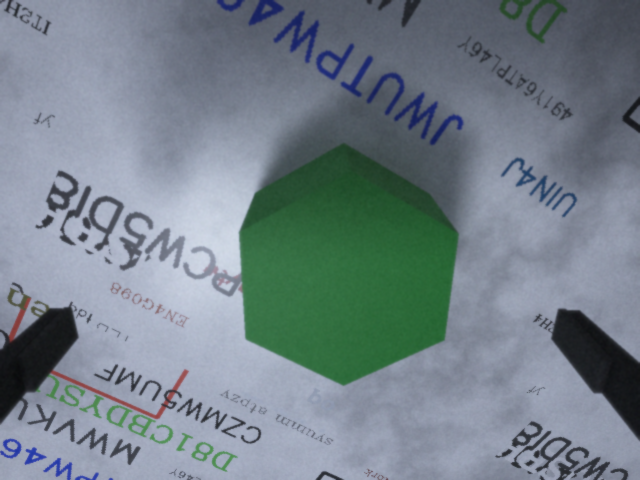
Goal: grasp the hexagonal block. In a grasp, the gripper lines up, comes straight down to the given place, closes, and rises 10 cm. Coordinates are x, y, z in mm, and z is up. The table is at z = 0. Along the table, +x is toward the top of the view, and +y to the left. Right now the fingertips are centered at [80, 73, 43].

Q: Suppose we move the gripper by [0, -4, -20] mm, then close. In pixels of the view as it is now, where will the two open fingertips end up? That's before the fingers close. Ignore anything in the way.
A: [131, 278] and [531, 279]

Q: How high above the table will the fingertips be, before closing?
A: 23 mm

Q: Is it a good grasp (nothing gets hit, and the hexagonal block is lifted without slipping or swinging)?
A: Yes
